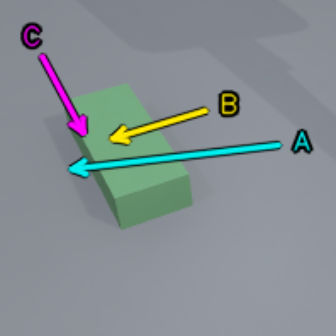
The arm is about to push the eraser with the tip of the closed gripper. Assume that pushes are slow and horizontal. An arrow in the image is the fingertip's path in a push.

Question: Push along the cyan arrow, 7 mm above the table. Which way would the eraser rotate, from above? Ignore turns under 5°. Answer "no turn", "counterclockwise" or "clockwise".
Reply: clockwise
